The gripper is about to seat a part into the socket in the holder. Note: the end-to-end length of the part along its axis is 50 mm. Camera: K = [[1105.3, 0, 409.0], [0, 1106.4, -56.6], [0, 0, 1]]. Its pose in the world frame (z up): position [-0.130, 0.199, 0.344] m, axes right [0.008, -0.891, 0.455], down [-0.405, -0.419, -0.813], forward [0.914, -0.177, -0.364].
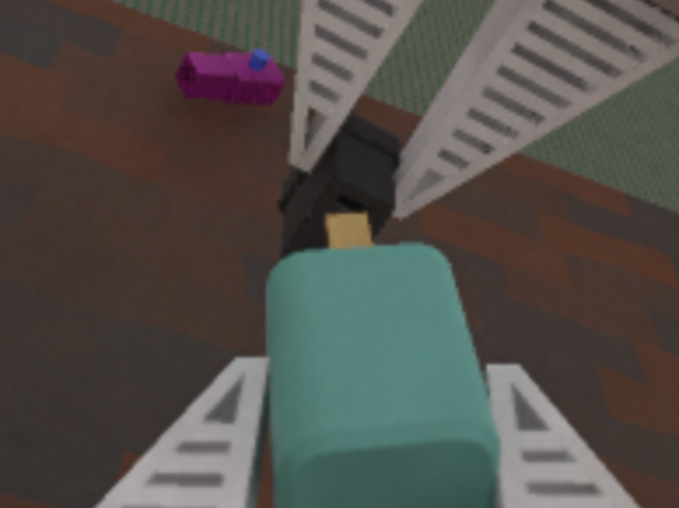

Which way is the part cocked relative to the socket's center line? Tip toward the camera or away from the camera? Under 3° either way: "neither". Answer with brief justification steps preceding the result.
Tip at (344, 248)
30 mm back along its center line: (369, 394)
If it were straight, that would be at (340, 380)
The difference has a component of 14.7 px away from the camera
At about 6.07 px/mm, that's 14.7 / 6.07 = 2.4 mm
Its back end leans asin(2.4 / 30) = 5° that way, so its tip points toward the camera
Answer: toward

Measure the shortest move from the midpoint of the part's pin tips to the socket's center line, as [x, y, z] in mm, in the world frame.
[-1.3, -4.5, -13.8]

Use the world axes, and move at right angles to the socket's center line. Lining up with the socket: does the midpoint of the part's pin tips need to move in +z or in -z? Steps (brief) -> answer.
Move right ≈ -1.5 mm, along [0.04, -0.92, 0.40]
Move away from the camera ≈ 14.5 mm, along [-0.09, -0.40, -0.91]
z: -1.5 × 0.4 + 14.5 × -0.91 = -13.8 mm
Answer: -z

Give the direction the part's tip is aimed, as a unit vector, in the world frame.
[0.99, 0.15, -0.07]

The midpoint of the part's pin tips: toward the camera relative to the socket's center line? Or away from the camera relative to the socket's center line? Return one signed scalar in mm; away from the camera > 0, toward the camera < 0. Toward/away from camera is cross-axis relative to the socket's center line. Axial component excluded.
-14.5

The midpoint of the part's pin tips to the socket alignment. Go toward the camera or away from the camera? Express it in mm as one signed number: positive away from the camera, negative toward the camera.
14.5

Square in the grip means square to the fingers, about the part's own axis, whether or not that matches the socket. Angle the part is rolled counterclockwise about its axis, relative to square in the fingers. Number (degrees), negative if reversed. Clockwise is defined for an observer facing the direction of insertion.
0

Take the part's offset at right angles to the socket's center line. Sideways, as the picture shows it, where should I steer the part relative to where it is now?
Further left

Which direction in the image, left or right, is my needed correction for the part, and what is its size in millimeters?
Left, 1.5 mm

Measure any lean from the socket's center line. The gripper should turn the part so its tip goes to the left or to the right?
So the tip goes to the right.

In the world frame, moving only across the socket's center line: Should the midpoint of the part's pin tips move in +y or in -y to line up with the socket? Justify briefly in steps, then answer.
Move right ≈ -1.5 mm, along [0.04, -0.92, 0.40]
Move away from the camera ≈ 14.5 mm, along [-0.09, -0.40, -0.91]
y: -1.5 × -0.92 + 14.5 × -0.4 = -4.4 mm
Answer: -y

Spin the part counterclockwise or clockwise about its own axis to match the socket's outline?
clockwise

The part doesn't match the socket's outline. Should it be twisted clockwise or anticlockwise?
clockwise

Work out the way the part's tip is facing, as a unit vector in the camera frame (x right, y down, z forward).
[-0.16, -0.40, 0.90]

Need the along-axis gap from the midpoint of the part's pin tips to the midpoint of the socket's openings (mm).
25.9 mm

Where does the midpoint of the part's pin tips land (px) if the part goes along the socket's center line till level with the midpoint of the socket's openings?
(347, 165)

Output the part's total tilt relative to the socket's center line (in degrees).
9°
